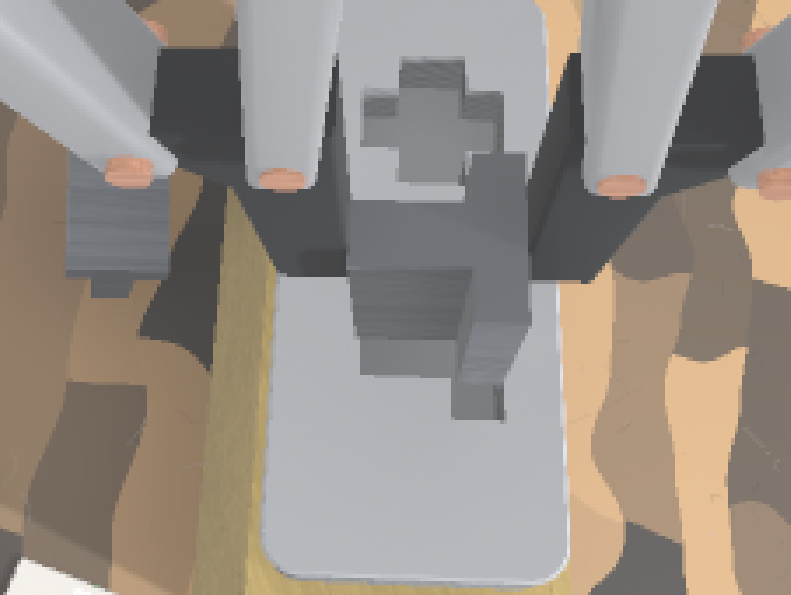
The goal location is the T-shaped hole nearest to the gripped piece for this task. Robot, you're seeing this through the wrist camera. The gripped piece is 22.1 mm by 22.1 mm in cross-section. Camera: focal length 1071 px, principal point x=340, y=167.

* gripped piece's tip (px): x=428, y=312
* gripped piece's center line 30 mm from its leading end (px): x=435, y=251
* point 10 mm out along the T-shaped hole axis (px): x=437, y=330
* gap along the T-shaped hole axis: 18.2 mm
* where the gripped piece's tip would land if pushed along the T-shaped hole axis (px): x=420, y=342

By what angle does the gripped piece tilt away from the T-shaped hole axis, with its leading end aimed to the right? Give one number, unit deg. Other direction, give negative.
2

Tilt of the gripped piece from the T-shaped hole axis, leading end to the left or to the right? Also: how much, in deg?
right, 2°

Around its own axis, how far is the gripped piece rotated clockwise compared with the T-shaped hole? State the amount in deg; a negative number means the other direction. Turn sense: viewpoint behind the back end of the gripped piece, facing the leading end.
0

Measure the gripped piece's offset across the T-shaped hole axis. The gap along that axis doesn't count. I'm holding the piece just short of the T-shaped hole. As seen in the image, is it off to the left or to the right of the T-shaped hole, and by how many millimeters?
To the left, 2.1 mm

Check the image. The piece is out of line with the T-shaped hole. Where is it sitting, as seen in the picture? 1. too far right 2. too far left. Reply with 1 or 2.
2
